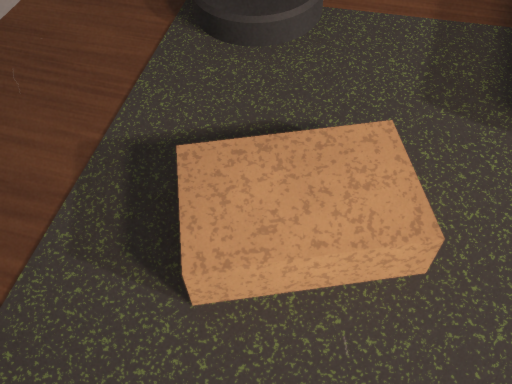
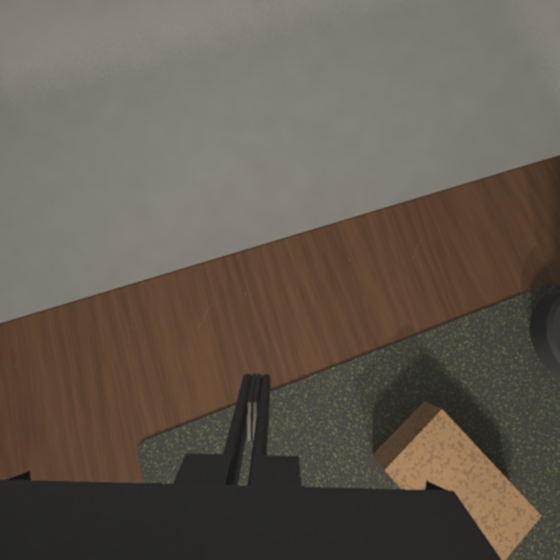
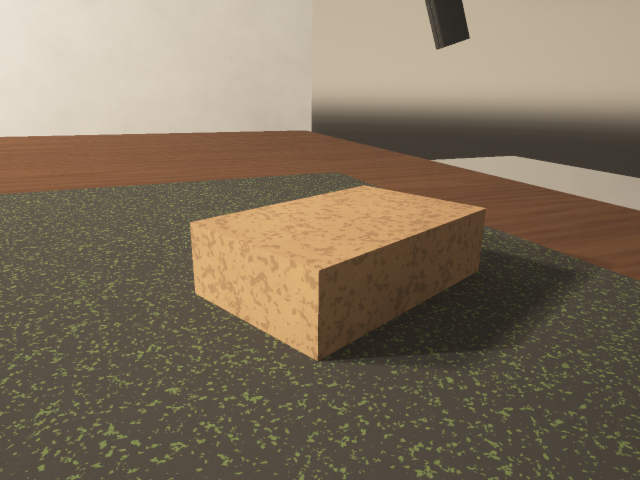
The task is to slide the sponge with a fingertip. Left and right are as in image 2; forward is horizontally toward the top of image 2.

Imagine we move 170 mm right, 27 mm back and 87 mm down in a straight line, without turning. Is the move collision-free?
No.
